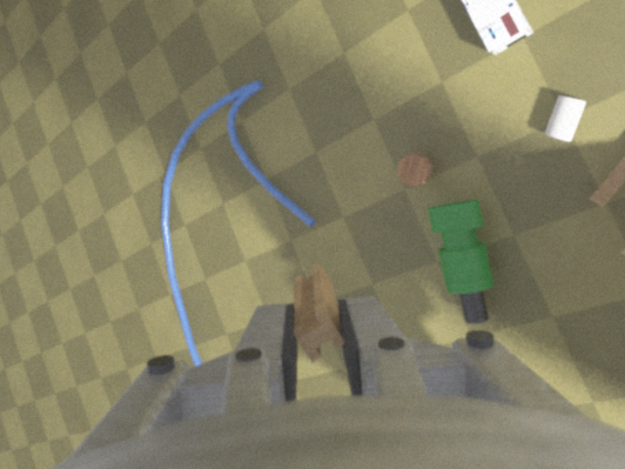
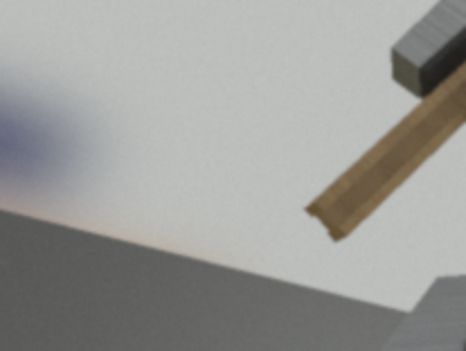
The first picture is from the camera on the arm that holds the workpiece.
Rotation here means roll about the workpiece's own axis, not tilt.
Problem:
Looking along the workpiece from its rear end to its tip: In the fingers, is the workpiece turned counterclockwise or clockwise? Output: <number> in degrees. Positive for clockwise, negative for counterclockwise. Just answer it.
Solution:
-27
